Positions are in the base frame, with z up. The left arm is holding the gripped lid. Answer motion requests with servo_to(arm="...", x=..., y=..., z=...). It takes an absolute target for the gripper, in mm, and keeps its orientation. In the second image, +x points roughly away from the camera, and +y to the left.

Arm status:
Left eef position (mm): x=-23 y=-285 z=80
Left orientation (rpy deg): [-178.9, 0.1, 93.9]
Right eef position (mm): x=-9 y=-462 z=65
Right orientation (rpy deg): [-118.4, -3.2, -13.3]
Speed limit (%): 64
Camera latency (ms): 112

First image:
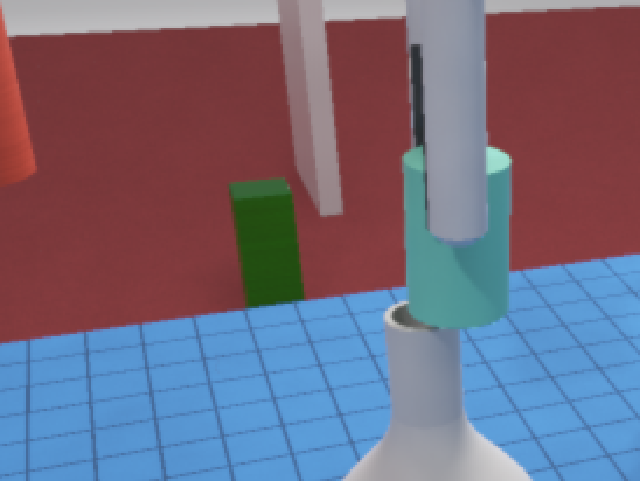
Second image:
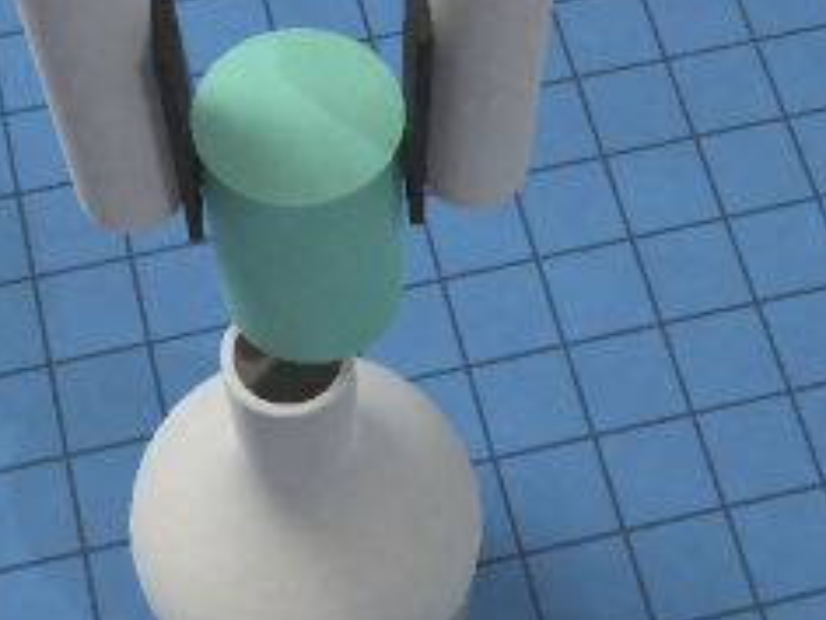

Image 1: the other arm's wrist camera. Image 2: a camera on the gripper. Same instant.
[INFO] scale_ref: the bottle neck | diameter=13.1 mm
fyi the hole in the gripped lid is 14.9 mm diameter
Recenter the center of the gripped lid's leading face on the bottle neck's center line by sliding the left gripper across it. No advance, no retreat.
servo_to(arm="left", x=-29, y=-282, z=80)
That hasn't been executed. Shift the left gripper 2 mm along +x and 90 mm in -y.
servo_to(arm="left", x=-21, y=-375, z=80)
